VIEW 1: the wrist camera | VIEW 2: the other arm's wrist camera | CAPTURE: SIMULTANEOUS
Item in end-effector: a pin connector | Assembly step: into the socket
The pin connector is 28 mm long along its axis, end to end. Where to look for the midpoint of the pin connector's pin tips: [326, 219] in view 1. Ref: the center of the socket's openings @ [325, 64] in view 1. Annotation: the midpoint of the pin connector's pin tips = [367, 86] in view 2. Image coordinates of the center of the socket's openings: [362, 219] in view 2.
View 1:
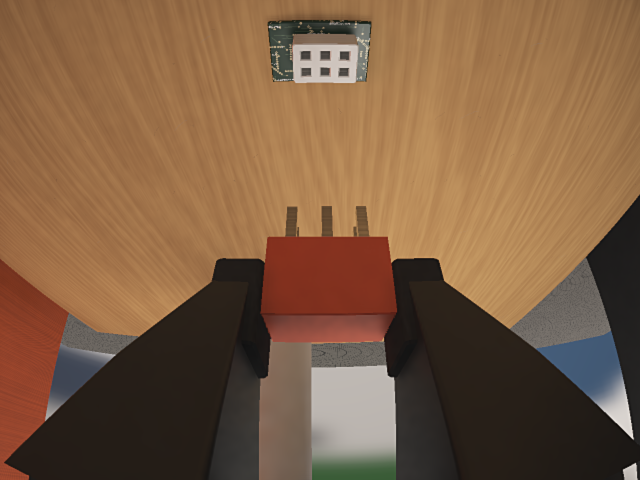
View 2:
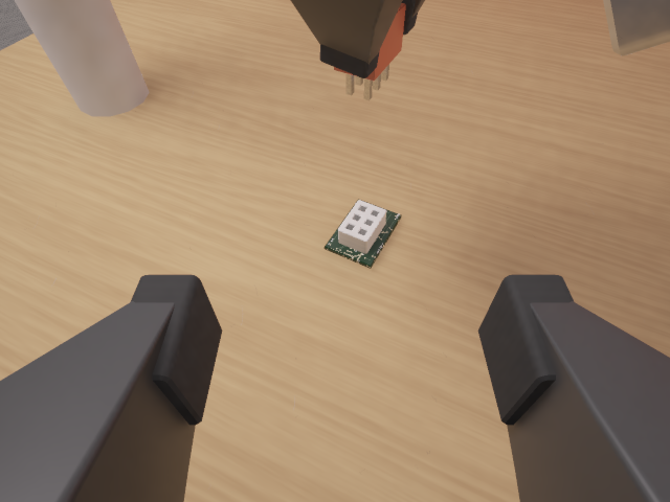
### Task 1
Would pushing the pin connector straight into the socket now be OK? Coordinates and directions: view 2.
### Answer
Yes. It's lined up and straight, so guide it straight in.
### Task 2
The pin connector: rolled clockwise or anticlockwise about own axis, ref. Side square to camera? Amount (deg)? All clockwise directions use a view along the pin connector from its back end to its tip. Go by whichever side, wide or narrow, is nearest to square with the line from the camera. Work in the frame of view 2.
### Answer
clockwise, 25 degrees
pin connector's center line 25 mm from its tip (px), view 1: [328, 316]
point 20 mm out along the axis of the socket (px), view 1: [325, 87]
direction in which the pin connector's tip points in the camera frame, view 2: [0.02, 0.59, 0.80]
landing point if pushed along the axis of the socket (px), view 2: [363, 219]
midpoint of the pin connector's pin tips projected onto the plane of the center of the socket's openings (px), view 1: [323, 64]
